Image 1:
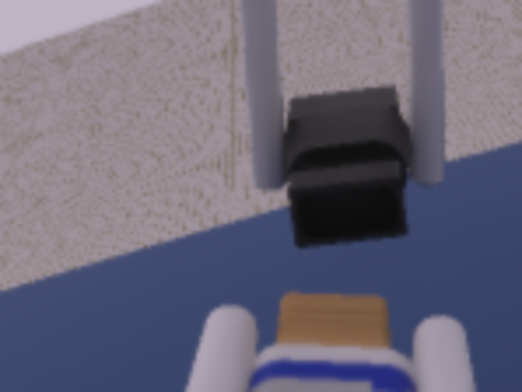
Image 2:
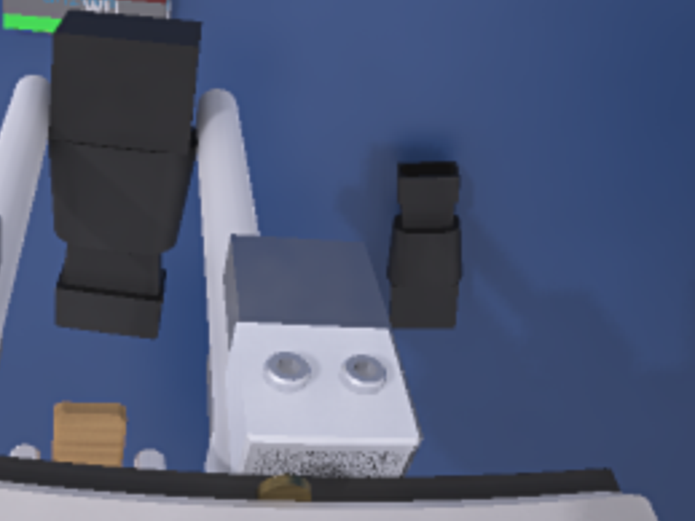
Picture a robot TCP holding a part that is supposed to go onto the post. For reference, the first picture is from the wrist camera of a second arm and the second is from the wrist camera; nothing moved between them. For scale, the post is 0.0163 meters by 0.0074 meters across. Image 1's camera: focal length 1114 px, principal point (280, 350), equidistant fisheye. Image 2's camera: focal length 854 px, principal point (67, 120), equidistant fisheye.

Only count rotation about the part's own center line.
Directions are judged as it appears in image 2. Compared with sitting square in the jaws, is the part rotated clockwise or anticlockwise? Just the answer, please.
clockwise

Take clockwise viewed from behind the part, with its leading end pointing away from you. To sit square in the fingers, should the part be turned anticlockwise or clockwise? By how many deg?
anticlockwise, 5.3 deg

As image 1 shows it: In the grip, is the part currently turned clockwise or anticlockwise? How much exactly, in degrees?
anticlockwise, 5.3 deg

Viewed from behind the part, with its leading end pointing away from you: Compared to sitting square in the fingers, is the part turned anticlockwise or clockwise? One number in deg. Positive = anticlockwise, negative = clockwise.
-5.3
